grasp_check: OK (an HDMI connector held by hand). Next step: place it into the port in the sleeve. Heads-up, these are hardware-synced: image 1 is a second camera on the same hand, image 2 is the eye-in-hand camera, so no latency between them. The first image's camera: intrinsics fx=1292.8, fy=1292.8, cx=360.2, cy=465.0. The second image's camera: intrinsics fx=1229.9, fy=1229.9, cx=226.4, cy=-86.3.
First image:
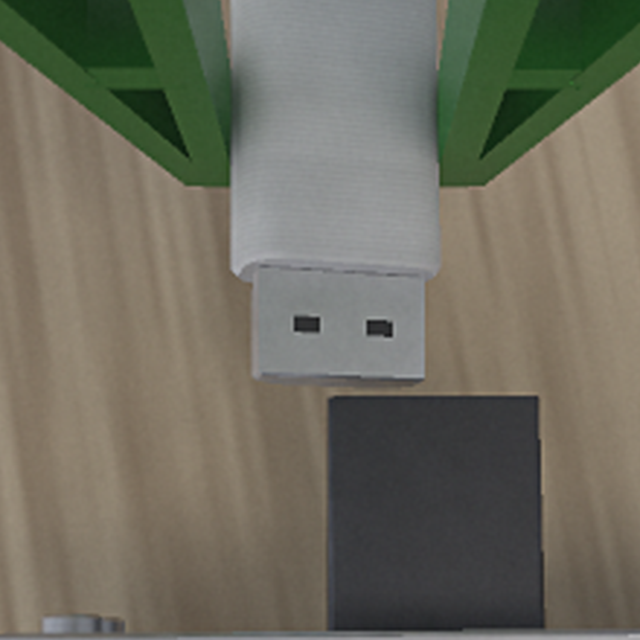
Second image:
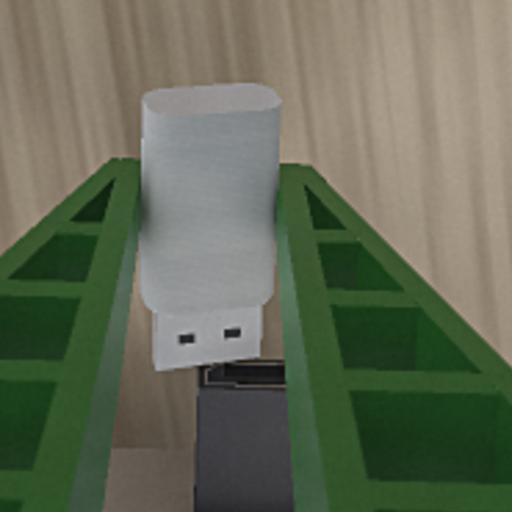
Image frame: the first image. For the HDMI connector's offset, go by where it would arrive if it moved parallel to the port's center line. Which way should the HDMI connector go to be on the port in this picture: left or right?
right

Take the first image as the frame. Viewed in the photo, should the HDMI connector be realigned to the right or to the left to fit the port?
Right

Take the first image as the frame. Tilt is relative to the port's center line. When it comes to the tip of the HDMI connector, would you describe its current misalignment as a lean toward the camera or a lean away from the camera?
Away

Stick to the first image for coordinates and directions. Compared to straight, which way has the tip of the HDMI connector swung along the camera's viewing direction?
Away from the camera

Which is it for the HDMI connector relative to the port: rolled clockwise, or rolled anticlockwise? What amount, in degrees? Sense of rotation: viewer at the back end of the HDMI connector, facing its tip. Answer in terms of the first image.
anticlockwise, 15°

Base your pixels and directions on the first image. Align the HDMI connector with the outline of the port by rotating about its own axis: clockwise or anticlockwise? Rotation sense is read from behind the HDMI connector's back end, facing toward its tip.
clockwise

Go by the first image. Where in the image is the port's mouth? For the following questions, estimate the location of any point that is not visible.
(430, 404)

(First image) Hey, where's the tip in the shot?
(336, 382)

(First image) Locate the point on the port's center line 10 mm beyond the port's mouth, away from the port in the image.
(428, 286)

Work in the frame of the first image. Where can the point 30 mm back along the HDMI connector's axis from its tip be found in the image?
(334, 34)

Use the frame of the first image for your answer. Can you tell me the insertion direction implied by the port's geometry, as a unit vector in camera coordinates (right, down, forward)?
[0.01, 0.99, -0.14]

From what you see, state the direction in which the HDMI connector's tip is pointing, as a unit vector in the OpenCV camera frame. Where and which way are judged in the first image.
[0.01, 0.99, -0.10]

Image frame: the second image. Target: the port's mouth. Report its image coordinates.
(262, 374)

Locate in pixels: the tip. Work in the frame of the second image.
(204, 355)

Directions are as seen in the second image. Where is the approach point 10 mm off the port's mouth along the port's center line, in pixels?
(265, 304)

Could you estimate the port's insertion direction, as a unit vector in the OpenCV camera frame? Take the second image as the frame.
[-0.03, 0.98, 0.19]

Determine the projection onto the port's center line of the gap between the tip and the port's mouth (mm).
2.0 mm

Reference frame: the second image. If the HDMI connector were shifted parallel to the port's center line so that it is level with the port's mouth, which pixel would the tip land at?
(204, 369)

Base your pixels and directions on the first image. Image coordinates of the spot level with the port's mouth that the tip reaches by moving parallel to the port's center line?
(336, 406)
